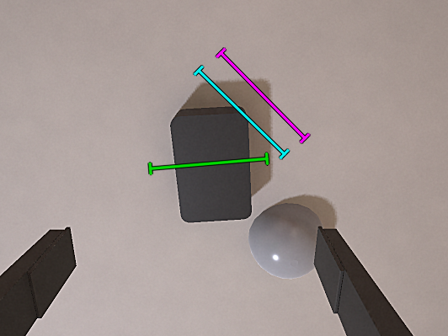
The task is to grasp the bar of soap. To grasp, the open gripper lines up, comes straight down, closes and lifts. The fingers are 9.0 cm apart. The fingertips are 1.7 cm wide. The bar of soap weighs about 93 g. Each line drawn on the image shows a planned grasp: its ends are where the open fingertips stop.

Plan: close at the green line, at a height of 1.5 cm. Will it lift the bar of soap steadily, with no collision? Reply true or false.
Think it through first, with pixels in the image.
Open fingertips: [150, 168] and [266, 158]
Way in: clear.
The fingers overlap it by 1.1 cm from their tips.
Width at the pads: 5.4 cm
Once gripped, the pads press on it head-on.
Weight: about 93 g
Center of mass: [213, 164], 0.2 cm horizontally from the middle of where it's gripped
The pads can hold that.
Answer: true
